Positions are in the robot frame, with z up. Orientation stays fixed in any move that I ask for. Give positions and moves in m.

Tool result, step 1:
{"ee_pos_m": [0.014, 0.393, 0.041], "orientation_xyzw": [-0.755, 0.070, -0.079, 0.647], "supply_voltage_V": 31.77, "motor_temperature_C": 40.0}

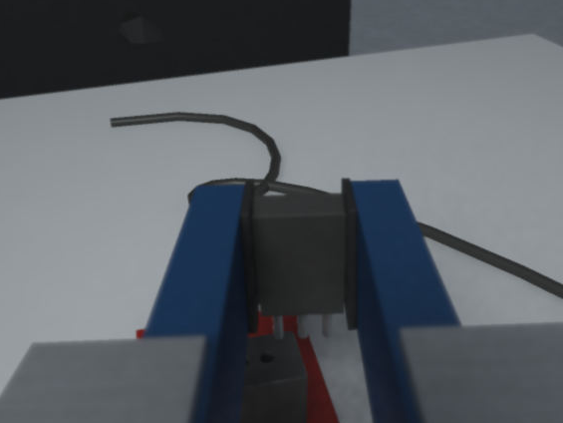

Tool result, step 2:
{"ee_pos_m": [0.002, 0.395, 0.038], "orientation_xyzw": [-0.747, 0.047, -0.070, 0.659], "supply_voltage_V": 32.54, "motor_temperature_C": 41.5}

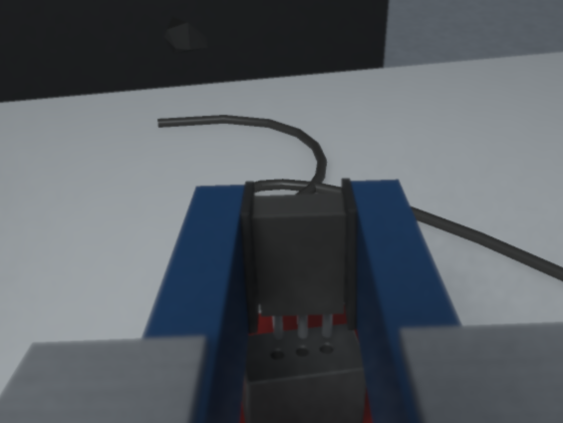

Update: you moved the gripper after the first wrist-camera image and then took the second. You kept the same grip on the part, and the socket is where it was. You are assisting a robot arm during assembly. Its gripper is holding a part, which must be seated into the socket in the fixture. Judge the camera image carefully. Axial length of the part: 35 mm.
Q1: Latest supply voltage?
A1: 32.54 V

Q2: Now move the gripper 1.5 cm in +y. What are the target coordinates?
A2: [0.002, 0.410, 0.038]

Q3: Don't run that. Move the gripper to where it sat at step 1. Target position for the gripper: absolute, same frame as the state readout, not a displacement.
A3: [0.014, 0.393, 0.041]
